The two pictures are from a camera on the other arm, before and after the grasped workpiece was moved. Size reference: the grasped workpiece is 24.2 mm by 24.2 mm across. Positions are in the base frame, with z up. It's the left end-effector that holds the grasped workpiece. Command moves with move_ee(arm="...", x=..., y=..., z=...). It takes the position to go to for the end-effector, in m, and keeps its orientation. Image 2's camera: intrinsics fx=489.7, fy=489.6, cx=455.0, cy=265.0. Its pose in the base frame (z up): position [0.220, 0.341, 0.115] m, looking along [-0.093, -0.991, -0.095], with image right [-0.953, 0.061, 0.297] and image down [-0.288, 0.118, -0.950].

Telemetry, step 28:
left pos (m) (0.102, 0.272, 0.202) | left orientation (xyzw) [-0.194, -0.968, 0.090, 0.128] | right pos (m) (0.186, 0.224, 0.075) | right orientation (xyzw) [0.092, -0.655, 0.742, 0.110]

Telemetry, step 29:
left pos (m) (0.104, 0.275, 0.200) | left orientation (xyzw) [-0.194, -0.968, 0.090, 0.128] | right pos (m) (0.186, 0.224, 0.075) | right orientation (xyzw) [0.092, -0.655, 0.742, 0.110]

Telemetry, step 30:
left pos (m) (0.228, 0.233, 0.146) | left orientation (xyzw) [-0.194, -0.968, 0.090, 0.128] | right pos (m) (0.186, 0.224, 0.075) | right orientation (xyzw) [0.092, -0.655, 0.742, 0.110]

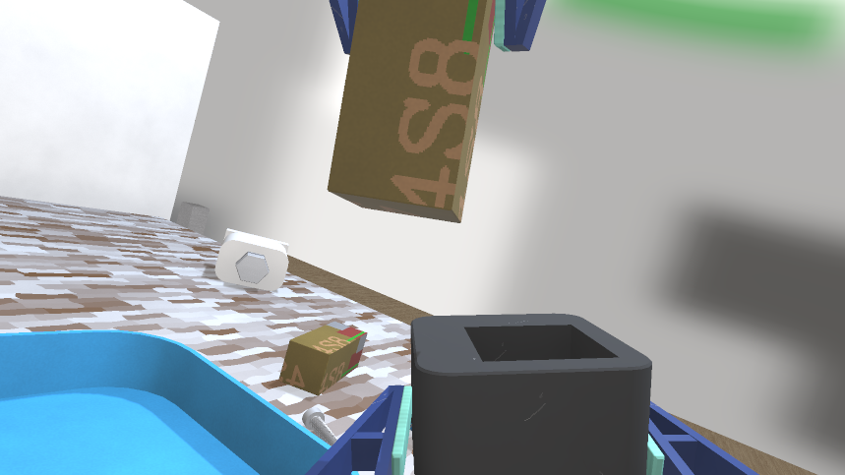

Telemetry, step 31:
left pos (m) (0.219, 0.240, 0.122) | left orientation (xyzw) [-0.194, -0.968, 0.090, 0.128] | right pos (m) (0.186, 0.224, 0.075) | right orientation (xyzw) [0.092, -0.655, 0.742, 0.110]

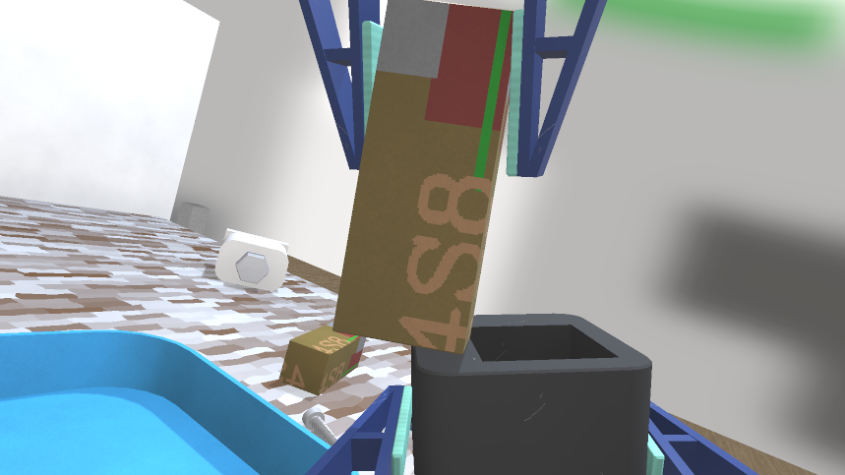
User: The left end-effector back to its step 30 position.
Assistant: move_ee(arm="left", x=0.228, y=0.233, z=0.146)
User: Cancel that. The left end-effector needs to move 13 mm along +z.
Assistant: move_ee(arm="left", x=0.219, y=0.240, z=0.135)
